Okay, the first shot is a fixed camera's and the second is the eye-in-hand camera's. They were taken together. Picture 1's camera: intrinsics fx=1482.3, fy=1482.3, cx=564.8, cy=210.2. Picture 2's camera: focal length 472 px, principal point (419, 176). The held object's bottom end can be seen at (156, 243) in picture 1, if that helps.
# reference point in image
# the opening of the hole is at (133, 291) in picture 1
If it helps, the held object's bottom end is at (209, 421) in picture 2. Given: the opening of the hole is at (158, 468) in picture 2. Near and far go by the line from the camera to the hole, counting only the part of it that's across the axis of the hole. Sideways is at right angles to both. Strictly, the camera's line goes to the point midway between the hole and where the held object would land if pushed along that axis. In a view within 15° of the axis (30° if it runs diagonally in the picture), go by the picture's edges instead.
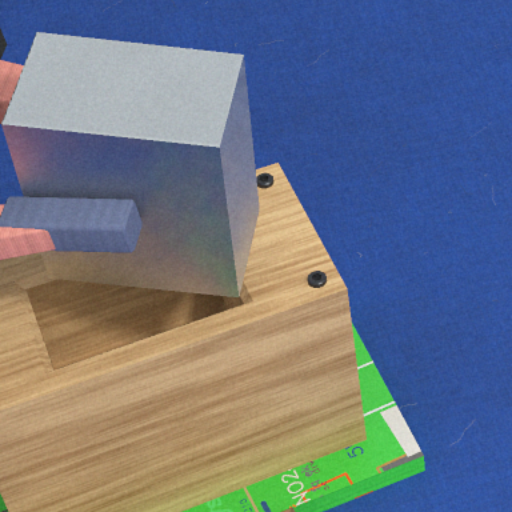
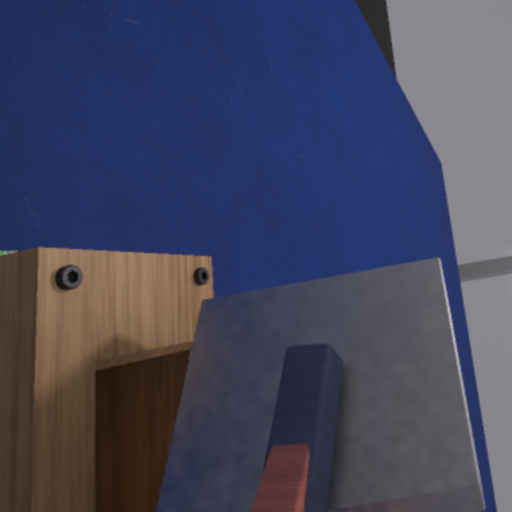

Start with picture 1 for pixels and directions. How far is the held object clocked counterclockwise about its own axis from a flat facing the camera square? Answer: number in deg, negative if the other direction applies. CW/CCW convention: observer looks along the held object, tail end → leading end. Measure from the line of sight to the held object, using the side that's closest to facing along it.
-21

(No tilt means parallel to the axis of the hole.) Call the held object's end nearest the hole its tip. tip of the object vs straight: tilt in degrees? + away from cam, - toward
+9°

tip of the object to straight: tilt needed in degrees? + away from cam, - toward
-9°

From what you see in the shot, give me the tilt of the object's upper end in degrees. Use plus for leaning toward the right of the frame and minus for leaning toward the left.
2°

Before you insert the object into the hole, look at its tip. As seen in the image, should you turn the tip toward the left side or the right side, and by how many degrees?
The right side, 2 degrees

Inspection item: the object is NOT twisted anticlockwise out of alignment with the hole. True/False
True

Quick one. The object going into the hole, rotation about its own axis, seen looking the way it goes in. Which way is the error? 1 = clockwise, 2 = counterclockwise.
1

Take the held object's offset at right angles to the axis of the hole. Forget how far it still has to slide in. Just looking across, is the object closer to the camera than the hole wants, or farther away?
farther away
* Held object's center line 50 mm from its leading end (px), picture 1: (128, 100)
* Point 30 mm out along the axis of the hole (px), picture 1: (107, 201)
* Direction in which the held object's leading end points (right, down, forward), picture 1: [-0.10, 0.61, 0.79]
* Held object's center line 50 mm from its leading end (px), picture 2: (442, 379)
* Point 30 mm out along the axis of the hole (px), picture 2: (289, 454)
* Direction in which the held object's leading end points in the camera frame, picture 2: [-0.98, 0.18, 0.02]
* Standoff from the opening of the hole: 12.5 mm
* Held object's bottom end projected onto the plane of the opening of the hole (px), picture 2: (157, 427)
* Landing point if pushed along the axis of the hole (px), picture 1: (166, 280)

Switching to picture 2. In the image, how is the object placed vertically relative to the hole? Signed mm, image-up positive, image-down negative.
+7.8 mm

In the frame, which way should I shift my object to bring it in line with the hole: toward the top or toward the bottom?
bottom
